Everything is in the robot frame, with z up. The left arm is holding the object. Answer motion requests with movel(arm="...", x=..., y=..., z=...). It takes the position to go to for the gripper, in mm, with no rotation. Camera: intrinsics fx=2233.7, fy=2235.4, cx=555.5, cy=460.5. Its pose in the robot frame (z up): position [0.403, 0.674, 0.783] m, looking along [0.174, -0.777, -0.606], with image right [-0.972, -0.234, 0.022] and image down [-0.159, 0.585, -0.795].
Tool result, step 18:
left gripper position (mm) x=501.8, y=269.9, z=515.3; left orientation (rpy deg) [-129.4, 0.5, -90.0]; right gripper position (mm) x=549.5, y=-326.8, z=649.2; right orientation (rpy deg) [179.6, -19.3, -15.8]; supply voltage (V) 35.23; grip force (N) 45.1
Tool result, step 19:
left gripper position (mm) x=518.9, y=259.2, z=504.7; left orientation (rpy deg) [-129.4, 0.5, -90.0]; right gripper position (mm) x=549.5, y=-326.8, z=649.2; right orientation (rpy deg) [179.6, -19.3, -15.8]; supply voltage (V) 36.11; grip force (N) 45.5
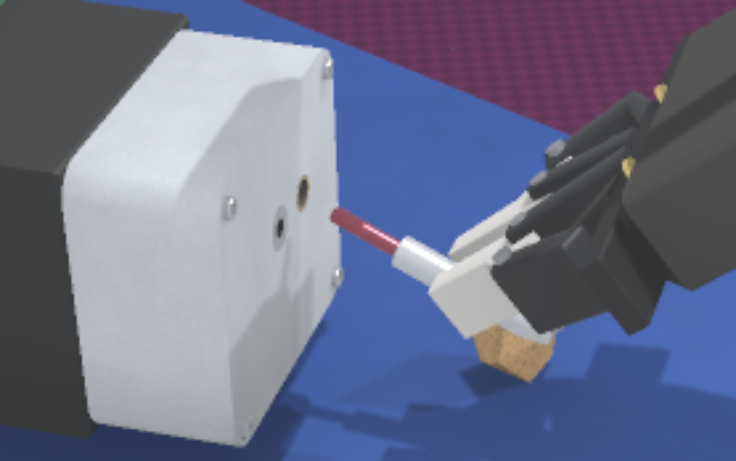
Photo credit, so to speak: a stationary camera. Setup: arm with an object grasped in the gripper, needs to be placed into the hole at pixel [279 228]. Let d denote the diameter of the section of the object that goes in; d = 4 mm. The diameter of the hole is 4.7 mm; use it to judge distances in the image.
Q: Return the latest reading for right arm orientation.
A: [179.6, -19.3, -15.8]
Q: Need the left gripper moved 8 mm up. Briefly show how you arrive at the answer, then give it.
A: Now at x=518.9, y=259.2, z=504.7
Move by x=0.0, y=0.0, z=8.0
x: 518.9 + 0.0 = 518.9
y: 259.2 + 0.0 = 259.2
z: 504.7 + 8.0 = 512.7
So: movel(arm="left", x=518.9, y=259.2, z=512.7)
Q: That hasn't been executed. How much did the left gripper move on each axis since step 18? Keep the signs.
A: x=17.1, y=-10.7, z=-10.6
